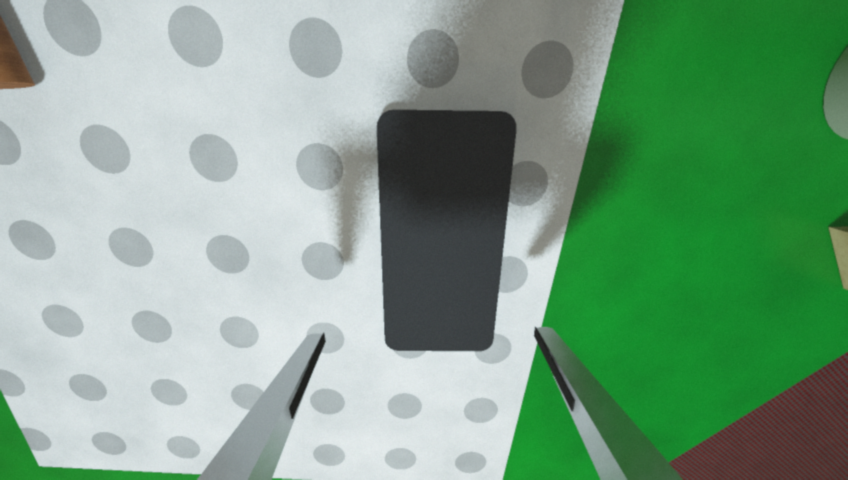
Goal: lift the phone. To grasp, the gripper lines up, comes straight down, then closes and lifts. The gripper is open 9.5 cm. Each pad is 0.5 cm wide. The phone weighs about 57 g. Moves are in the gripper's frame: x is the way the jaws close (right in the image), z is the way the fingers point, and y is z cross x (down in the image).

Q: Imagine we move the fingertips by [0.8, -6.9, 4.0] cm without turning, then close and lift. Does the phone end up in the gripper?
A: Yes

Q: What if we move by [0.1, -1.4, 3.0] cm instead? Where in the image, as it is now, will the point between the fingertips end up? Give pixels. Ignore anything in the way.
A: [429, 275]

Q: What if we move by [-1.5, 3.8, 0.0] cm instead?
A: [401, 398]

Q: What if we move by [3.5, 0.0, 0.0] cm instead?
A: [506, 331]
